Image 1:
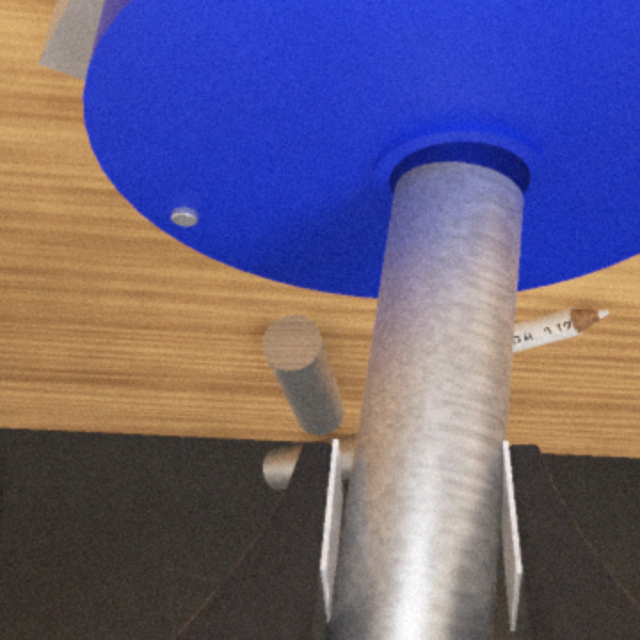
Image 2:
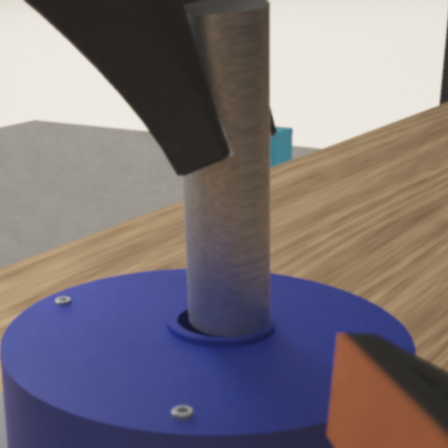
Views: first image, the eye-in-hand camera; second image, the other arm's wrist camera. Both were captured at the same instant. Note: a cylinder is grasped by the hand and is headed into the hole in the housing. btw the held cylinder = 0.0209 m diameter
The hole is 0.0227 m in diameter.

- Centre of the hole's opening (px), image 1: (459, 181)
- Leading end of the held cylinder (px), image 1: (458, 197)
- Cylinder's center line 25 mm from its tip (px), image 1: (442, 340)
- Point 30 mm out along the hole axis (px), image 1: (465, 357)
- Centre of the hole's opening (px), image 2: (220, 319)
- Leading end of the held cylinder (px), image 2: (229, 316)
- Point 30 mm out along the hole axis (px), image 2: (222, 208)
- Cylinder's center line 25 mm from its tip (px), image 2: (227, 227)
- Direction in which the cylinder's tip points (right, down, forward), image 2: [0.09, 0.89, 0.44]
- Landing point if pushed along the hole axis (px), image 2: (229, 321)
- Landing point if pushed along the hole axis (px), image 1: (458, 189)

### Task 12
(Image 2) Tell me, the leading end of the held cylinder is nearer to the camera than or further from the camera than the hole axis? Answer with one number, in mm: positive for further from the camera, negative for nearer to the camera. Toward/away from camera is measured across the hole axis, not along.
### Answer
-1.1

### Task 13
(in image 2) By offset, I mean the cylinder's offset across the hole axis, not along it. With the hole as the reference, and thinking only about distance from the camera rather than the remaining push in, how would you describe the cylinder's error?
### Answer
Closer to the camera than the target

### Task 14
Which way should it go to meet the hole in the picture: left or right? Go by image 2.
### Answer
Left

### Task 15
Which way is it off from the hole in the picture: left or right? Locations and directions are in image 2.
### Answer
Right

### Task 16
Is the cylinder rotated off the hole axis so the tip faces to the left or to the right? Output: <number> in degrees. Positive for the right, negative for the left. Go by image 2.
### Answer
2

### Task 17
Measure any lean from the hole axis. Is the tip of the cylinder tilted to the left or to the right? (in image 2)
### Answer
The tip is tilted to the right.

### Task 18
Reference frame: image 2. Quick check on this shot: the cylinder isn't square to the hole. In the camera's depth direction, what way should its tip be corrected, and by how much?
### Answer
Toward the camera, 7°

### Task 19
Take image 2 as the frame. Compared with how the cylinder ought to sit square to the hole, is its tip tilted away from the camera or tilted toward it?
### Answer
Away from the camera

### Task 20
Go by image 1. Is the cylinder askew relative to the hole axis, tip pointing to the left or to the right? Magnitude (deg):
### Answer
7° right

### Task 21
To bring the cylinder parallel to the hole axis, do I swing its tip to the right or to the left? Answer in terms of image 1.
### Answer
Left

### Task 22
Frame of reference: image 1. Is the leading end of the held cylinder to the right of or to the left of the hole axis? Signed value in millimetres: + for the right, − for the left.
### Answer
-0.2
